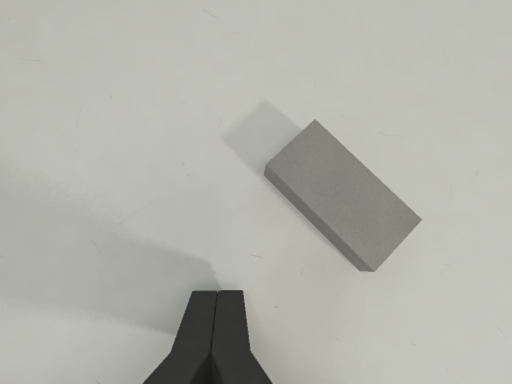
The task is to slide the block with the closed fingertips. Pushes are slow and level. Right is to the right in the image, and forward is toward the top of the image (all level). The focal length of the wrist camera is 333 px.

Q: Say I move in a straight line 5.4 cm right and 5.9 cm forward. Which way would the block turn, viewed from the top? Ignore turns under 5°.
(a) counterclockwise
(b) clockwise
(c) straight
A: b

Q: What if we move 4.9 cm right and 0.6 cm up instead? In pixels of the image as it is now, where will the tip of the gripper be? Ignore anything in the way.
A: [354, 317]
